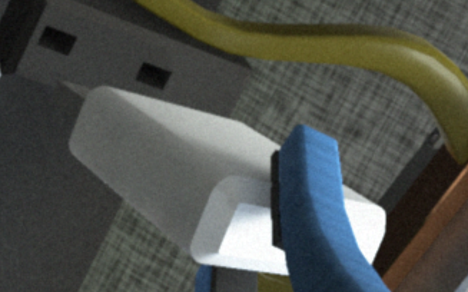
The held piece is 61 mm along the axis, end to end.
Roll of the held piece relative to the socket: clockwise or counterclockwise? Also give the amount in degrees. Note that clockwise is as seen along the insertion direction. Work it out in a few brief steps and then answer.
Across its tip, its midline runs from x=111, y=113 to x=119, y=95
Matched to the socket, that would run from x=111, y=113 to x=119, y=95
So it's rolled about 0°
Answer: 0°

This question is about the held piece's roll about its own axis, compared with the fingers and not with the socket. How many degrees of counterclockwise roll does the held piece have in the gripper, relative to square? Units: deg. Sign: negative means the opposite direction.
-6

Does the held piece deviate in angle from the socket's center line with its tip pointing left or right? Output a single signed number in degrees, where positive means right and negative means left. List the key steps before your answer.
Tip at x=115, y=104
50 mm back along its center line: x=264, y=210
If it were straight, that would be at x=169, y=250
The difference has a component of 103.8 px right
At about 6.54 px/mm, that's 103.8 / 6.54 = 15.9 mm
Its back end leans asin(15.9 / 50) = 19° that way, so its tip points left
Answer: -19

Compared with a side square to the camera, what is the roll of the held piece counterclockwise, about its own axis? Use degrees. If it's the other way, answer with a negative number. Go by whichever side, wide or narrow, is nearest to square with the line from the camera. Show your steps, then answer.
Across its tip, its midline runs from x=111, y=113 to x=119, y=95
Square to the camera, that would run from x=109, y=112 to x=121, y=96
So it's rolled about 18° counterclockwise
Answer: +18

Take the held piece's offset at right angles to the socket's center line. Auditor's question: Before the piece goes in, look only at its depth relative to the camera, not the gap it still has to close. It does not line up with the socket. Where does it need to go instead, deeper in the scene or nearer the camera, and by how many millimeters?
Nearer the camera, 3.9 mm

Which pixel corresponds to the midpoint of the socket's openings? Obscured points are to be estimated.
x=106, y=58

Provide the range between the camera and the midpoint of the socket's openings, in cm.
19.6 cm

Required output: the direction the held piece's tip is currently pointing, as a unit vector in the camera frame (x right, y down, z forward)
[-0.58, -0.30, 0.76]

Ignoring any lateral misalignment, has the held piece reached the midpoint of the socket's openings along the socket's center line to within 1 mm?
no

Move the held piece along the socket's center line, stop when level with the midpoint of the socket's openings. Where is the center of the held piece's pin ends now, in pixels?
x=105, y=77

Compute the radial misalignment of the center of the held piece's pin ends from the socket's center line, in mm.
4.2 mm
